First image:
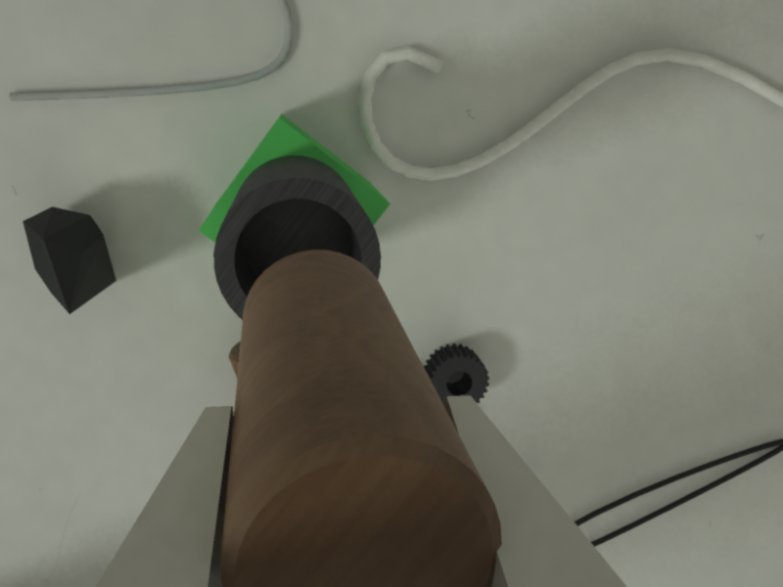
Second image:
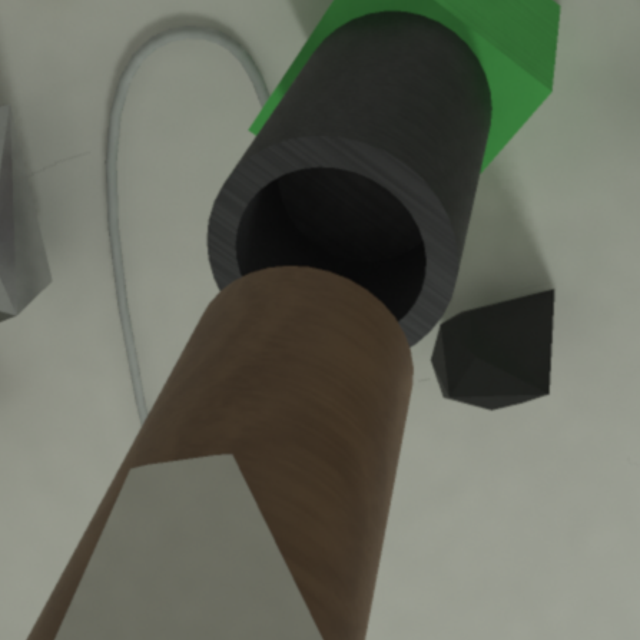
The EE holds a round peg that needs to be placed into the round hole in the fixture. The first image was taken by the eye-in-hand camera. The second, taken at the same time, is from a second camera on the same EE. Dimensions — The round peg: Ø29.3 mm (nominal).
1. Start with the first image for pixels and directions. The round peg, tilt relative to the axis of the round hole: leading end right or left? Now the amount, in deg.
Left, 2°
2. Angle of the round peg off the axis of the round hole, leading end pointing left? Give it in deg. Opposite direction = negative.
2
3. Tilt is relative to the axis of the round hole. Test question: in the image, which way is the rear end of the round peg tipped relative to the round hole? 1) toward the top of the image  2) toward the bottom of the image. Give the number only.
2
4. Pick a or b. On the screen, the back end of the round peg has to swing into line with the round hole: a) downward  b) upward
b
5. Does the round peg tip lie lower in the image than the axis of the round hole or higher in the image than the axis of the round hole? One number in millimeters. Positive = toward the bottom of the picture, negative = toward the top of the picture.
3.9
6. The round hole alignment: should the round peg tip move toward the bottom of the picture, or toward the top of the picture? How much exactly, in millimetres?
Up, 3.9 mm
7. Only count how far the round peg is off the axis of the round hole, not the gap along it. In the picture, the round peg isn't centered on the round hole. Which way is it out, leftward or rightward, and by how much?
Rightward, 3.0 mm
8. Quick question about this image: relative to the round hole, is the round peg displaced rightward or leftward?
It's displaced rightward.
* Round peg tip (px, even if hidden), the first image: (316,318)
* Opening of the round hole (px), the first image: (298,261)
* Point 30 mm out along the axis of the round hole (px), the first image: (300,294)
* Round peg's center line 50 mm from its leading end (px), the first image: (341,443)
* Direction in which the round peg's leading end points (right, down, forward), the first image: [-0.17, -0.31, 0.94]
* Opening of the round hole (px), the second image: (329,259)
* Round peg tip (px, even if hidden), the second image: (303,361)
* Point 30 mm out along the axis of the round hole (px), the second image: (285,361)
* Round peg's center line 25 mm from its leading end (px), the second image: (262,478)
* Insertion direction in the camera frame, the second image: [0.24, -0.59, 0.77]
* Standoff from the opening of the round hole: 34.2 mm
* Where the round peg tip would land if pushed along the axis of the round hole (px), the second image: (351,243)
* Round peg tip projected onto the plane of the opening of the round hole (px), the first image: (311,276)
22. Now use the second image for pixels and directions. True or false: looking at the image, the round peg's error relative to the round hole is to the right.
True
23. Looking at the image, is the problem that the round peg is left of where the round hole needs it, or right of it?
It's right of it.
